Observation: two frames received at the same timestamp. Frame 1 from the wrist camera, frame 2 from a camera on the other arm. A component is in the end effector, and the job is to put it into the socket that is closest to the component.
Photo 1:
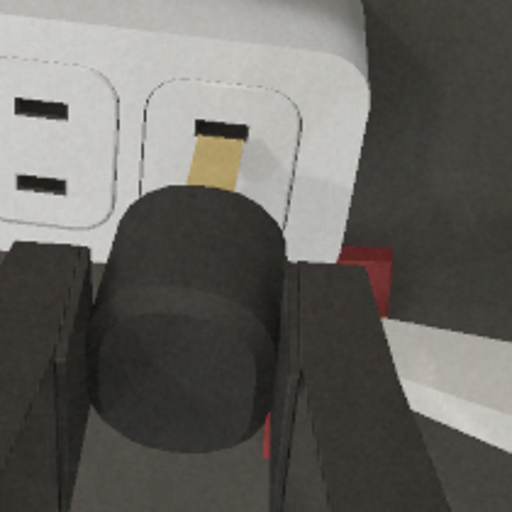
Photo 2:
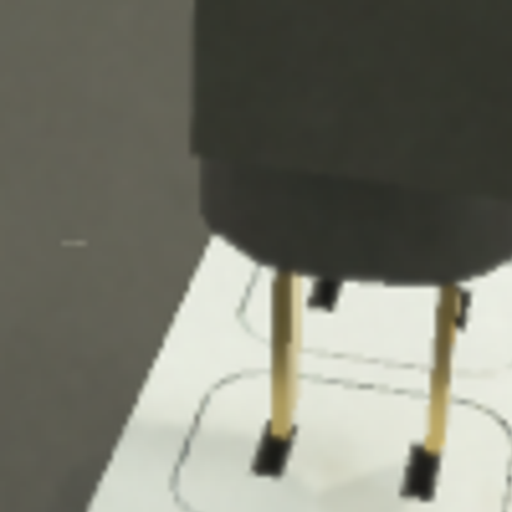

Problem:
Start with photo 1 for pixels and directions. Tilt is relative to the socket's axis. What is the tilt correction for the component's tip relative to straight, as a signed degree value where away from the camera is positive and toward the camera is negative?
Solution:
+2°
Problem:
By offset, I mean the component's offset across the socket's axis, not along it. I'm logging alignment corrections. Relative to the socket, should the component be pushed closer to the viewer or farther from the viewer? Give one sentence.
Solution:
It should be pushed farther from the viewer.
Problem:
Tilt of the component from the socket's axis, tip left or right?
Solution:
right
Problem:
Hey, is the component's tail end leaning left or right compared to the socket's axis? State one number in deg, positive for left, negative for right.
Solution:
2
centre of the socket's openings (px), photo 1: (217, 169)
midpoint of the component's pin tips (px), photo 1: (218, 179)
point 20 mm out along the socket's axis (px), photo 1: (206, 248)
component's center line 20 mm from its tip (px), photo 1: (200, 265)
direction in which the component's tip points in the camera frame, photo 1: [0.12, -0.63, 0.77]
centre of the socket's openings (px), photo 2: (347, 460)
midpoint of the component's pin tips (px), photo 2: (360, 426)
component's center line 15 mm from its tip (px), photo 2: (368, 268)
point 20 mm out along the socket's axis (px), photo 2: (365, 259)
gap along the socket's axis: 4 mm
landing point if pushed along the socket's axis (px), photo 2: (357, 463)
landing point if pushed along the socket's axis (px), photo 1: (220, 164)
